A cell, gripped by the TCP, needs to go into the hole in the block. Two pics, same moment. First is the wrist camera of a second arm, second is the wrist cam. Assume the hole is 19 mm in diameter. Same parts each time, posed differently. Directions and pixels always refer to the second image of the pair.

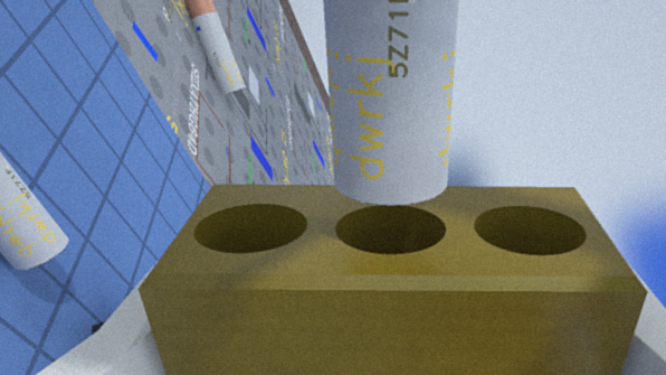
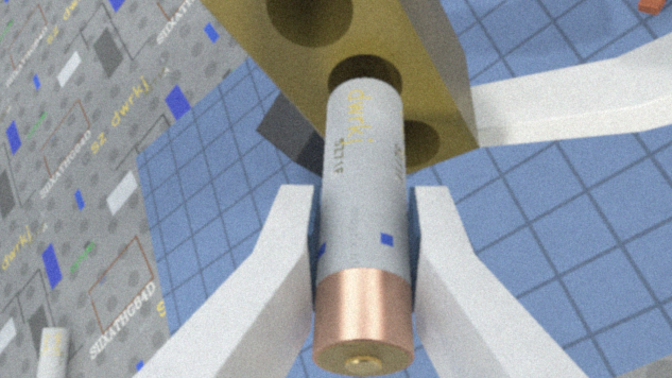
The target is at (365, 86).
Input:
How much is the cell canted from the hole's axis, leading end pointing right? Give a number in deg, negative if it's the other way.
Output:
0

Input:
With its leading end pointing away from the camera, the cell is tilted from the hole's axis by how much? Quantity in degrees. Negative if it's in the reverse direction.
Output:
0
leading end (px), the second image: (365, 108)
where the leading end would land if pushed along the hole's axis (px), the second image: (365, 86)
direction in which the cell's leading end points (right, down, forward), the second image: [0.00, -0.85, 0.53]

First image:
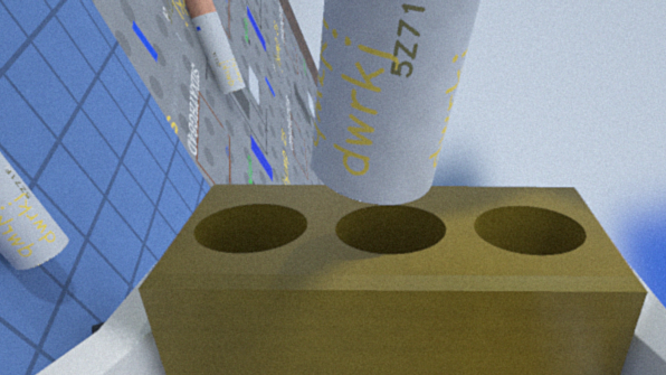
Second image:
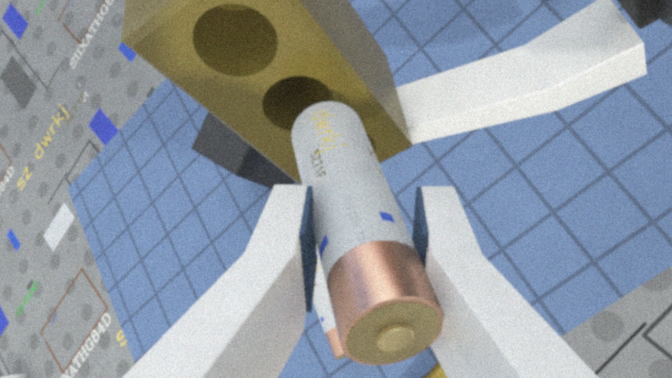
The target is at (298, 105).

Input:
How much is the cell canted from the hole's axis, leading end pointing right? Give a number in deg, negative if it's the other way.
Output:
-4

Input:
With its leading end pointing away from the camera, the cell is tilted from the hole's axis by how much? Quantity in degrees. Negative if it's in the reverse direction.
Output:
+14
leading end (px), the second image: (327, 133)
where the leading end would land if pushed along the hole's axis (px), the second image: (321, 101)
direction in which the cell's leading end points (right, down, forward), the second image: [-0.23, -0.69, 0.68]

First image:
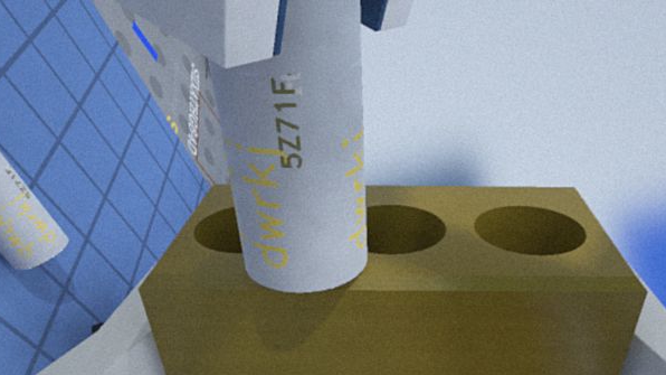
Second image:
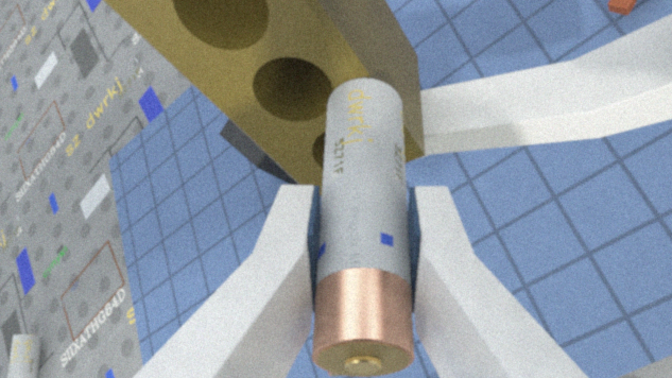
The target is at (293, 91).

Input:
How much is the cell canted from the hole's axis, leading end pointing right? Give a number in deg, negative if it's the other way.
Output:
0

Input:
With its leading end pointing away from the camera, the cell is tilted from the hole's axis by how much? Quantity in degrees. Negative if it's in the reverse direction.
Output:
0
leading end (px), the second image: (365, 108)
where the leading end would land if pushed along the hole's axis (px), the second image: (365, 107)
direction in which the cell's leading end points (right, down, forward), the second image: [0.00, -0.85, 0.53]

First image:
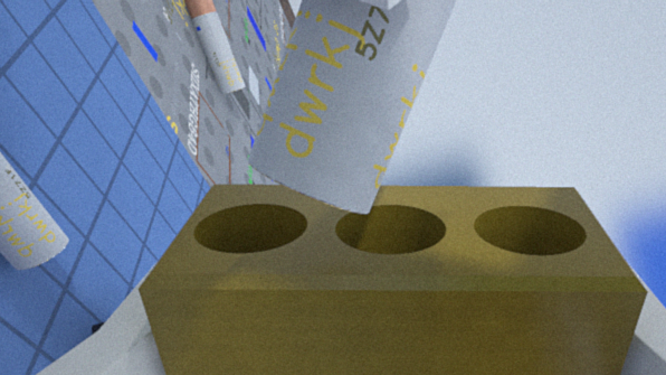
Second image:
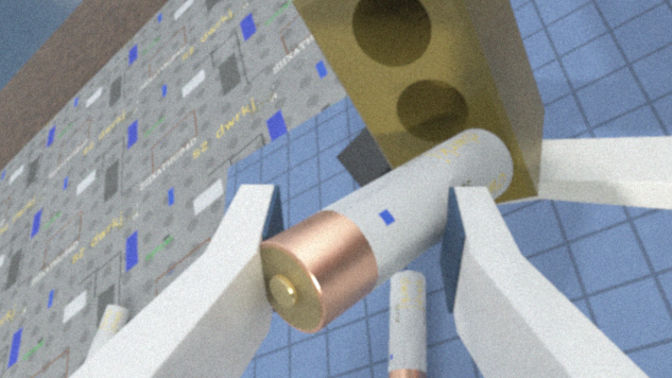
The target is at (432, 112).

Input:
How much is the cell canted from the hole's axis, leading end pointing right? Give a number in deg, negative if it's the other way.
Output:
+27

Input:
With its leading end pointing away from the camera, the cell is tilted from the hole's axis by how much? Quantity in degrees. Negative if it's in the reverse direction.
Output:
+11
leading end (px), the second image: (480, 164)
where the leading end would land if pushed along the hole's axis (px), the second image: (485, 137)
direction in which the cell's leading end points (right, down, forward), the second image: [0.65, -0.45, 0.62]
